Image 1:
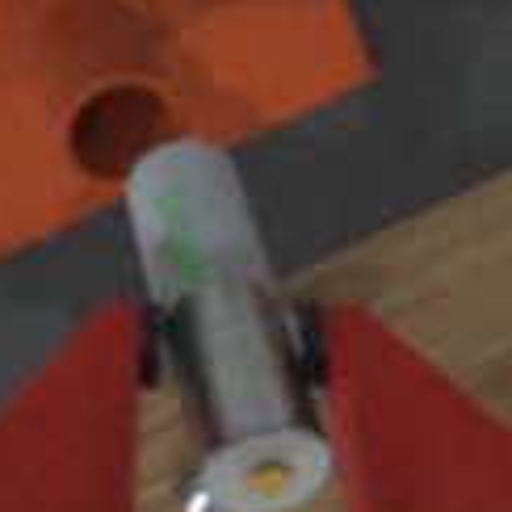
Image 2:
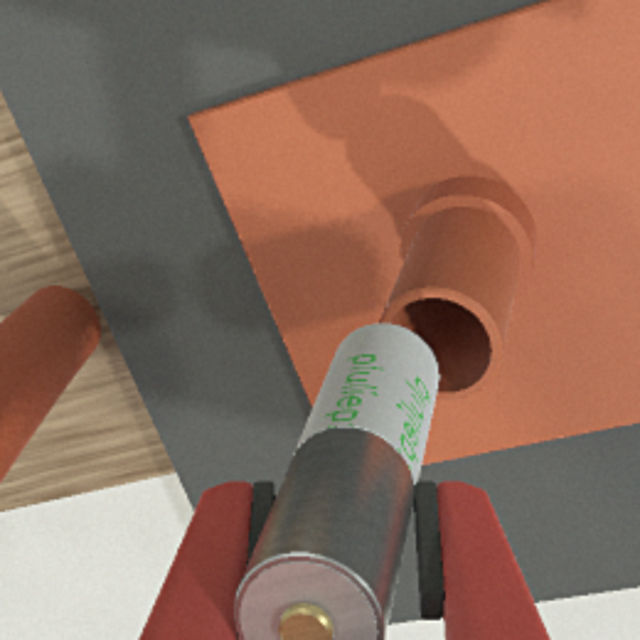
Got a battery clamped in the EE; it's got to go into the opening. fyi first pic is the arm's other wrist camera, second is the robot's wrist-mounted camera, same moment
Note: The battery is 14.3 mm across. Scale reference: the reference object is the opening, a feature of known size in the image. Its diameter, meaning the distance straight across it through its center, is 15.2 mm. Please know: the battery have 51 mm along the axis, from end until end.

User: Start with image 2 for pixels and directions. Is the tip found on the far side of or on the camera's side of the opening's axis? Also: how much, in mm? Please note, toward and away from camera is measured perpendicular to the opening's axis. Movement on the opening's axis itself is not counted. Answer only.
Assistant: 0.4 mm to the camera's side

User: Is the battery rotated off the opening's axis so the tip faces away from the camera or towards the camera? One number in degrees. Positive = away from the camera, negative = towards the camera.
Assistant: 6

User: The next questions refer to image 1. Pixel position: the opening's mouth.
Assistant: [123, 133]

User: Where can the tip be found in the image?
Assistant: [181, 183]

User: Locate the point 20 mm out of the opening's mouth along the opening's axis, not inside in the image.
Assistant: [156, 213]

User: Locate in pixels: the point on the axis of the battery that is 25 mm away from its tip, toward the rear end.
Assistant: [219, 313]

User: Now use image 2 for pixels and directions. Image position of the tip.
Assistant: [385, 372]

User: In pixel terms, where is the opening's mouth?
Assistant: [438, 345]

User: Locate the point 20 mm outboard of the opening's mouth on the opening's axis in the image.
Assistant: [412, 428]

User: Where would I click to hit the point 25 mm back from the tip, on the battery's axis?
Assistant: [354, 475]

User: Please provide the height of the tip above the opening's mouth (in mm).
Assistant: 11.2

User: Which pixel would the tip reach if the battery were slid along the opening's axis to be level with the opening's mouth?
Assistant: [401, 329]

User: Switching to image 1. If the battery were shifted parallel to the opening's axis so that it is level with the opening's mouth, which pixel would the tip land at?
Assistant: [162, 140]

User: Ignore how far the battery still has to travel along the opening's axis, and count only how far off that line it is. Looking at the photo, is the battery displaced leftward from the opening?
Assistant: No

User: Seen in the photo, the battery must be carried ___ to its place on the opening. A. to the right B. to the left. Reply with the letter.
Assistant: B
